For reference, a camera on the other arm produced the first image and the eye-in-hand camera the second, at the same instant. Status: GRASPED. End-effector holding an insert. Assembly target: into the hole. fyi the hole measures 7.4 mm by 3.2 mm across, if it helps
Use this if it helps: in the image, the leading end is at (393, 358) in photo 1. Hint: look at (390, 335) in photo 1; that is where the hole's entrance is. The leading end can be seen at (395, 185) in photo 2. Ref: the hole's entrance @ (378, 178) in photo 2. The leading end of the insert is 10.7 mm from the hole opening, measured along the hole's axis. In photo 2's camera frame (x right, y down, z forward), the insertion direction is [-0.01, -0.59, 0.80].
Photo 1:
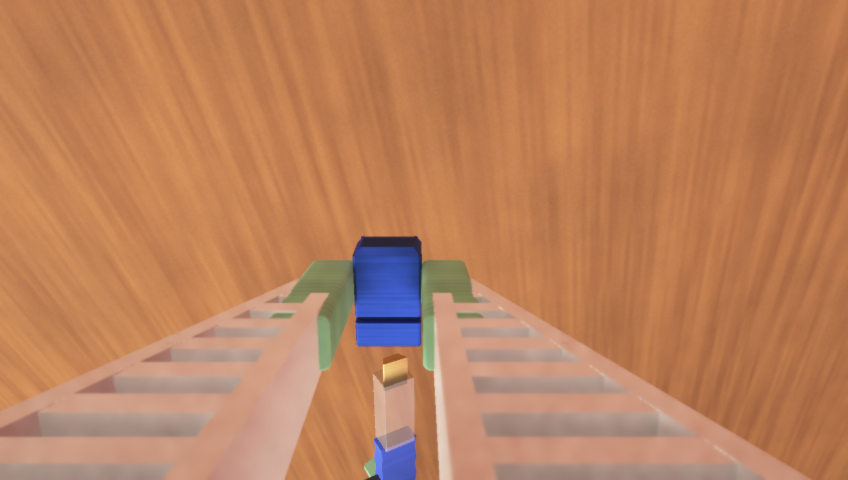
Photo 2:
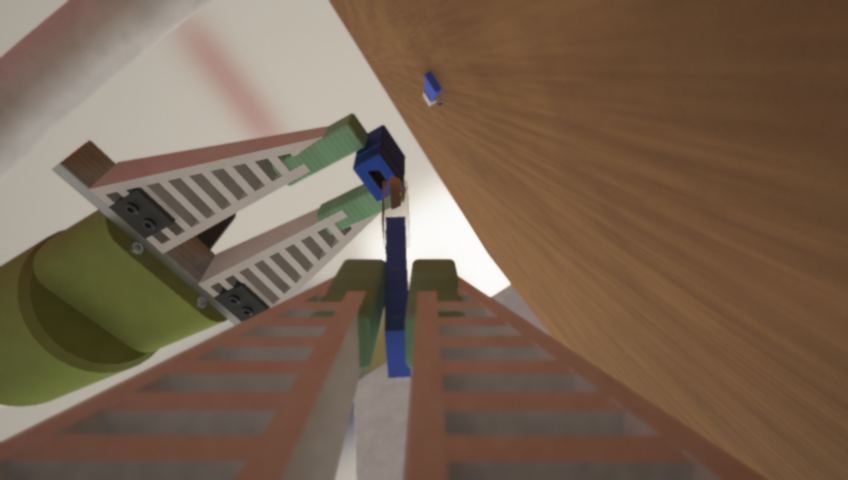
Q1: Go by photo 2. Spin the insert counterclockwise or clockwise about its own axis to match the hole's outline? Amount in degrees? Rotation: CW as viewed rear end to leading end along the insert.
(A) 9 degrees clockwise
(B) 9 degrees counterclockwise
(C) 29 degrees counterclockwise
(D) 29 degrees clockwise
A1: C
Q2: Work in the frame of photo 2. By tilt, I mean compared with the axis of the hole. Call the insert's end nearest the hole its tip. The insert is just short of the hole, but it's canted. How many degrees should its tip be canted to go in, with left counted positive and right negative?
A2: -2°
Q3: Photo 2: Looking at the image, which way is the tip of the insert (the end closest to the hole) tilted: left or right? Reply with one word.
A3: left
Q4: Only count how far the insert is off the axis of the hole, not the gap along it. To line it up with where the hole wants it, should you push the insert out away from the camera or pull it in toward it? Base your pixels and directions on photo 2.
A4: Push out
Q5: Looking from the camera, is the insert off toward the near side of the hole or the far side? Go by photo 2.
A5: Near side
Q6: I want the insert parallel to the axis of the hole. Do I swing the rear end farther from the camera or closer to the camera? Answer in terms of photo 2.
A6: Farther
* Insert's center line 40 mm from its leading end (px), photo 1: (395, 474)
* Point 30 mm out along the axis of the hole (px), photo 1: (392, 437)
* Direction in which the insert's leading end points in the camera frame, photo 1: [0.00, -0.94, -0.35]
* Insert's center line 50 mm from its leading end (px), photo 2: (397, 296)
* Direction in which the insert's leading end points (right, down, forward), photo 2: [-0.05, -0.57, 0.82]
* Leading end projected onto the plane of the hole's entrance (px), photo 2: (396, 168)
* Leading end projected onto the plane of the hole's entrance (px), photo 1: (392, 321)
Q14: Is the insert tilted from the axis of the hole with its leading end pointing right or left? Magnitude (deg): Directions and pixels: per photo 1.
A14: 0 degrees
